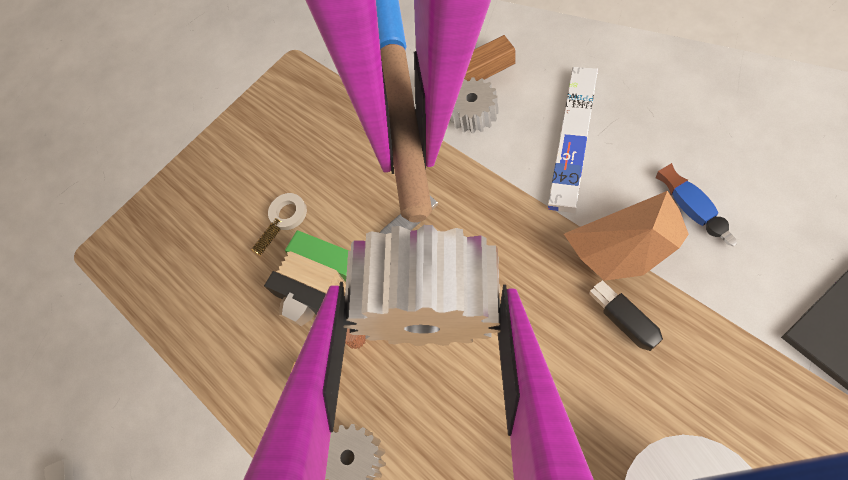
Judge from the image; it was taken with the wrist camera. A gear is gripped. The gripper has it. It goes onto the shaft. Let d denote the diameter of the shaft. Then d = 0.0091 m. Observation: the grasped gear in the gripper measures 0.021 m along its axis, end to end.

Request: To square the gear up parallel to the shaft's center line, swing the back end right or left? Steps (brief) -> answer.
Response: Leading end at (423, 255)
20 mm back along its center line: (422, 325)
If it were straight, that would be at (434, 325)
The difference has a component of 12.2 px left
At about 3.8 px/mm, that's 12.2 / 3.8 = 3.2 mm
Its back end leans asin(3.2 / 20) = 9° that way, so its leading end points right
Answer: right
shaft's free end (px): (417, 218)
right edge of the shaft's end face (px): (426, 217)
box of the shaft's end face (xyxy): [408, 214, 426, 222]
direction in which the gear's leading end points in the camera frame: [0.02, -0.92, 0.38]
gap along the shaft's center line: 12.1 mm
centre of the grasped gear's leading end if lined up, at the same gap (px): (423, 257)
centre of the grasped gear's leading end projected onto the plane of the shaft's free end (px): (417, 215)
